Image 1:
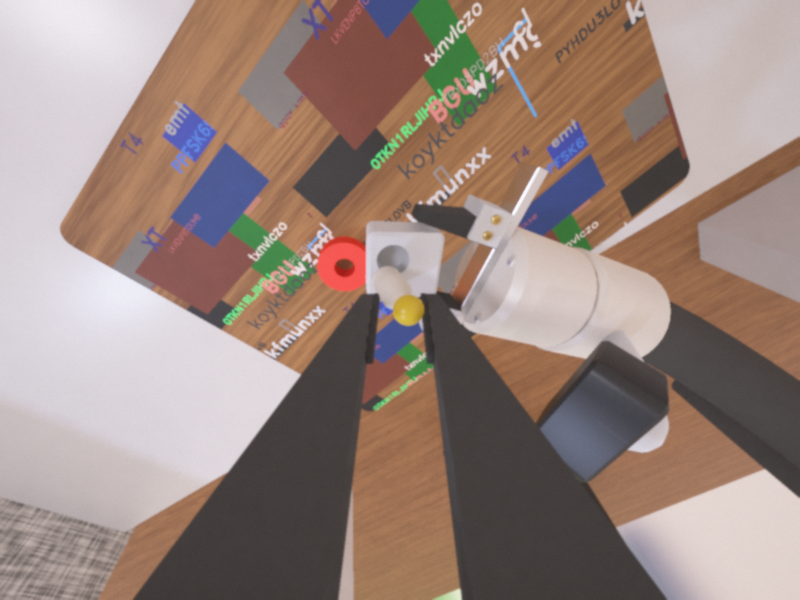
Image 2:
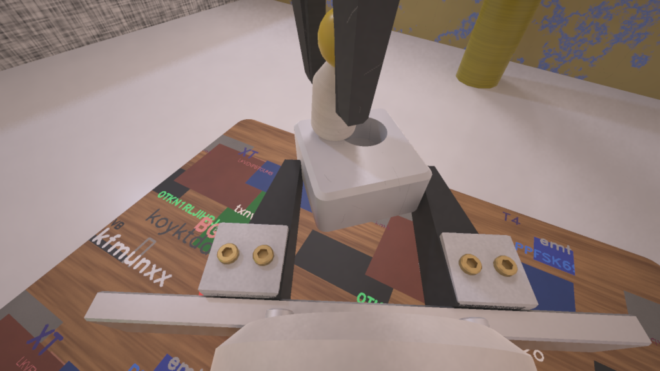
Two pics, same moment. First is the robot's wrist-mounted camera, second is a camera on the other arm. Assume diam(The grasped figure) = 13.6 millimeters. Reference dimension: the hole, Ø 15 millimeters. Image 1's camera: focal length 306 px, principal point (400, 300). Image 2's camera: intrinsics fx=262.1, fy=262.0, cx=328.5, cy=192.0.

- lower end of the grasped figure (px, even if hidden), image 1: (385, 279)
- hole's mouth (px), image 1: (393, 260)
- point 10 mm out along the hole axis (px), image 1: (395, 270)
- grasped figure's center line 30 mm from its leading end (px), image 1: (411, 314)
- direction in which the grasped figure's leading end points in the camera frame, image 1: [-0.37, -0.50, 0.79]
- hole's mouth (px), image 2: (362, 130)
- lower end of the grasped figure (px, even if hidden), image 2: (333, 124)
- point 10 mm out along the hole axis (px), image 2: (366, 101)
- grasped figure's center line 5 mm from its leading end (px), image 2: (335, 112)
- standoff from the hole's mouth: 2 mm
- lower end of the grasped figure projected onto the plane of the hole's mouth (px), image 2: (333, 128)
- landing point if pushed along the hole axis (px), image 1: (385, 277)
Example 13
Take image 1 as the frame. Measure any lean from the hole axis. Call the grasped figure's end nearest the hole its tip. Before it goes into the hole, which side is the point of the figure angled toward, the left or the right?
It's angled toward the left.
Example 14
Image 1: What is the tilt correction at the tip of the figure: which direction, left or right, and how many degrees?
Right, 14°
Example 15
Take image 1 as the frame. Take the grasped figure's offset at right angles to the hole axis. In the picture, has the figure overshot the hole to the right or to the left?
It has overshot to the left.
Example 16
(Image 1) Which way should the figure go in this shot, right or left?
It should go right.
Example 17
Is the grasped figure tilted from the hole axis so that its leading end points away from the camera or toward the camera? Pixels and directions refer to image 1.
toward
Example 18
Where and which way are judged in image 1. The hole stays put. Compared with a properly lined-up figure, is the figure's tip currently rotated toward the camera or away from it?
The tip is rotated 3° toward the camera.
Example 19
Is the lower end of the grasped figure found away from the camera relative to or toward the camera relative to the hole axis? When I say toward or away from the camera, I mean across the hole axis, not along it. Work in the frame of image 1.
away
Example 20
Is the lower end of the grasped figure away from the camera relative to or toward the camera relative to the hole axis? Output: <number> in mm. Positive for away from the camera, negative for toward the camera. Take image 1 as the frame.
7
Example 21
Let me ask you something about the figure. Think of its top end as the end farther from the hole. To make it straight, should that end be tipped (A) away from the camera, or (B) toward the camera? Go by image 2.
A
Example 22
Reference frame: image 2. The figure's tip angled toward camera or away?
away
